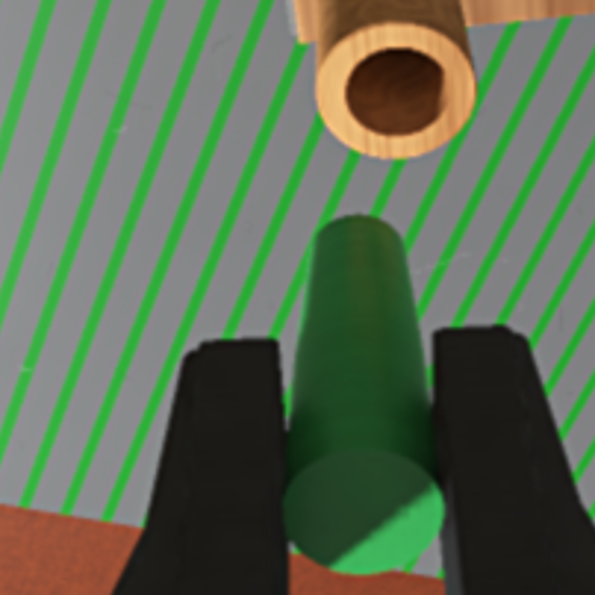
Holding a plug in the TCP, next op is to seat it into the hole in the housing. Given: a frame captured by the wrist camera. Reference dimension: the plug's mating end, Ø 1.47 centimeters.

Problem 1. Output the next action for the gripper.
Swing the plug's rear end 5° to the far side, pivoting on its leading end. Move the plug 6.8 mm right and 4.5 mm to the near side. Then push it straight in.
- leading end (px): [357, 256]
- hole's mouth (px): [397, 92]
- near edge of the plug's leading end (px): [354, 214]
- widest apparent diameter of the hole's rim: 105 px
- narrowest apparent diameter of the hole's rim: 90 px
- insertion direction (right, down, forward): [-0.05, -0.51, 0.86]
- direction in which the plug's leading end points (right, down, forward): [-0.03, -0.43, 0.90]
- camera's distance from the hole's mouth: 20.2 cm
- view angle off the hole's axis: 31°
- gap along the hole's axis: 31.6 mm
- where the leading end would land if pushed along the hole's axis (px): [351, 122]
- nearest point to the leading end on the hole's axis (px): [410, 223]
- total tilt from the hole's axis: 5°
